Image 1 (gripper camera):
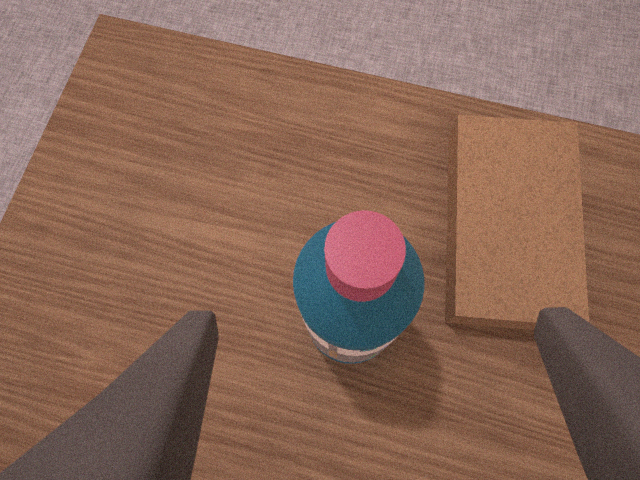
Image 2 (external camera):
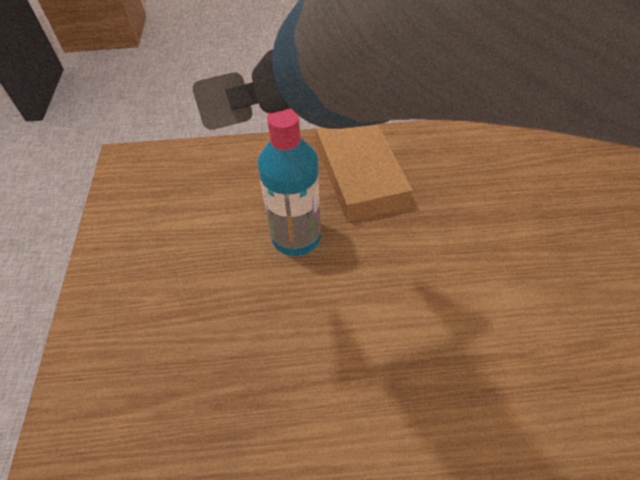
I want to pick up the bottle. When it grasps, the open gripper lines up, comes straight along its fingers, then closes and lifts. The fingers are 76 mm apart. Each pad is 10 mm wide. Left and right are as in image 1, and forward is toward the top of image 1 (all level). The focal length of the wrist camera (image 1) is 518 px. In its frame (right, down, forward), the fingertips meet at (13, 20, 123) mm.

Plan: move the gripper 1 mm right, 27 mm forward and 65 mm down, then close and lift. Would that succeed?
Yes.

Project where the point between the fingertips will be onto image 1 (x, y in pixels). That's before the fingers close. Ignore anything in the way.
(362, 272)

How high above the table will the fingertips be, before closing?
154 mm

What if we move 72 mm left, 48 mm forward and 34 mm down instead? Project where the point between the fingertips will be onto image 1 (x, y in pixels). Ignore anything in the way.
(144, 191)

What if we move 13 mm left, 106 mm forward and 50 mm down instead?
(325, 67)

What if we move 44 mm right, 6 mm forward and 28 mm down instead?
(518, 313)

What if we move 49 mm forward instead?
(369, 138)
